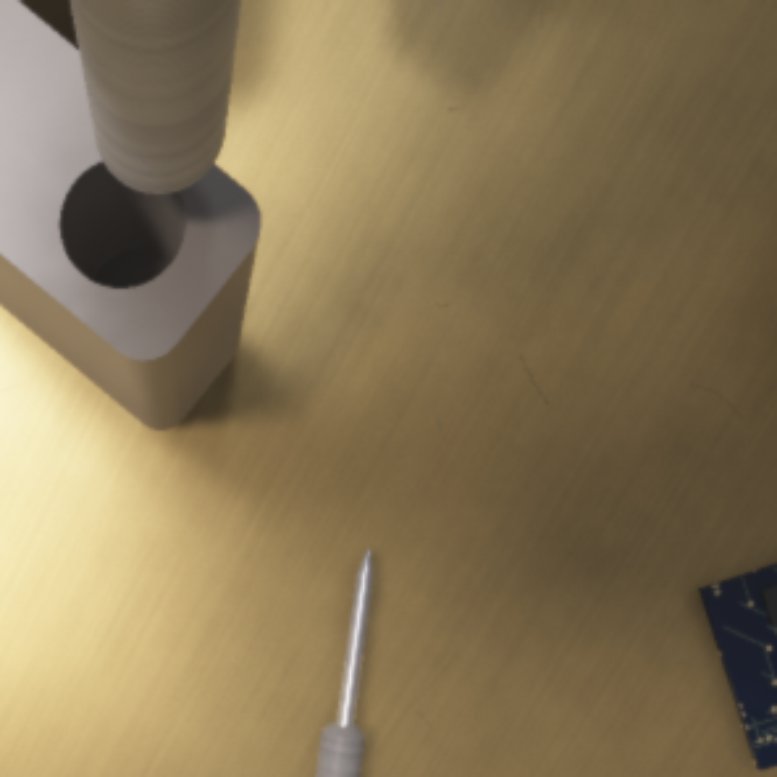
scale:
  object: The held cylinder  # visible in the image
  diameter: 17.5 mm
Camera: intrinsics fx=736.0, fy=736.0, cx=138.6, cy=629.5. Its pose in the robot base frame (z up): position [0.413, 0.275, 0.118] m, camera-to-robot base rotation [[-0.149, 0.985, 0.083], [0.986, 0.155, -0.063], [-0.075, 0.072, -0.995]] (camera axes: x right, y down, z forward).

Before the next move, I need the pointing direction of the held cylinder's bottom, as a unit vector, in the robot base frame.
[0.00, -0.03, -1.00]
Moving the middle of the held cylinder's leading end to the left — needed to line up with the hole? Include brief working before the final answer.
Bottom at (160, 124), hole at (122, 223)
Gap along the axis ≈ 11.0 mm
Pushed straight in, it lands at (163, 170)
Its miss has a component of 47.9 px to the right
Scale that way ≈ 6.81 px/mm
Offset = 47.9 / 6.81 = 7.0 mm
Answer: yes
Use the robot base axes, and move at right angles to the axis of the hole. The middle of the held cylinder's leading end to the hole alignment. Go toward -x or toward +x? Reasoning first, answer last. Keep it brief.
Move to the right ≈ -7.0 mm, along [-0.29, 0.96, 0.00]
Move further from the camera ≈ -6.3 mm, along [-0.96, -0.29, 0.00]
x: -7.0 × -0.29 + -6.3 × -0.96 = 8.1 mm
Answer: +x
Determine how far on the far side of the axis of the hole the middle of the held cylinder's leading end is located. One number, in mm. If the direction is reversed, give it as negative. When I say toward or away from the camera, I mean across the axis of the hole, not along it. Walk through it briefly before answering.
Bottom at (160, 124), hole at (122, 223)
Gap along the axis ≈ 11.0 mm
Pushed straight in, it lands at (163, 170)
Its miss has a component of 44.0 px further from the camera
Scale that way ≈ 7.0 px/mm
Offset = 44.0 / 7.0 = 6.3 mm
Answer: 6.3
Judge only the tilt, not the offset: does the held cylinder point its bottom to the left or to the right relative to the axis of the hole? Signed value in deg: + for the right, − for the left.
-2
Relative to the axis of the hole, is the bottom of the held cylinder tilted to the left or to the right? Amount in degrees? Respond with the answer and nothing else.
2 deg left
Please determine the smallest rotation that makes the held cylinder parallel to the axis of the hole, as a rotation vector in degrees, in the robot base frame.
[2, 0, 0]
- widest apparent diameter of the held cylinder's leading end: 140 px
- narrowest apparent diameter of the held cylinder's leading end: 131 px
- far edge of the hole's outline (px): (113, 157)
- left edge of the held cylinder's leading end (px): (94, 136)
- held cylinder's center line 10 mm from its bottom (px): (158, 73)
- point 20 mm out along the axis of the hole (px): (106, 144)
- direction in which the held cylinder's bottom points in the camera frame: [0.05, -0.08, 1.00]
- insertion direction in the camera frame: [0.08, -0.07, 0.99]
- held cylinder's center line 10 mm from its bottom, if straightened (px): (156, 73)
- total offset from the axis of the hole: 9.4 mm
